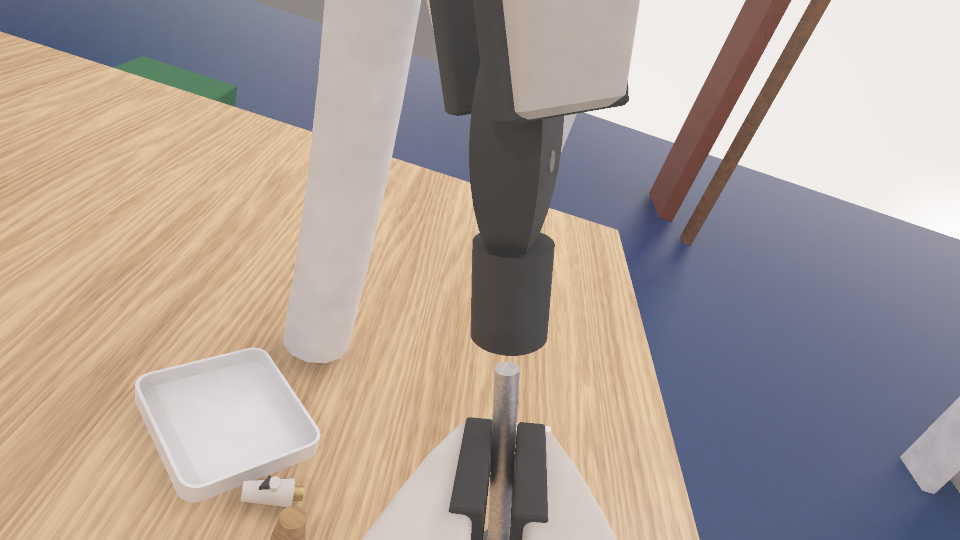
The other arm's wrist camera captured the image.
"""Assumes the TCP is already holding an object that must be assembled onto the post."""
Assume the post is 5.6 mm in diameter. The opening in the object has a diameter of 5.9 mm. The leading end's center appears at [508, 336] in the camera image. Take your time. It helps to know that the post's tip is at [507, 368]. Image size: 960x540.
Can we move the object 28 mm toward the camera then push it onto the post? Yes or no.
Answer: No. That move goes the wrong way. Move the object 28 mm away from the camera. Then slide it straight on.
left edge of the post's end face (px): [494, 368]
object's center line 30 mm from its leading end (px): [517, 154]
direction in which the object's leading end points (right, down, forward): [-0.02, 0.91, 0.41]
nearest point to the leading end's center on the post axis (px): [512, 265]
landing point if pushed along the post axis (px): [502, 456]
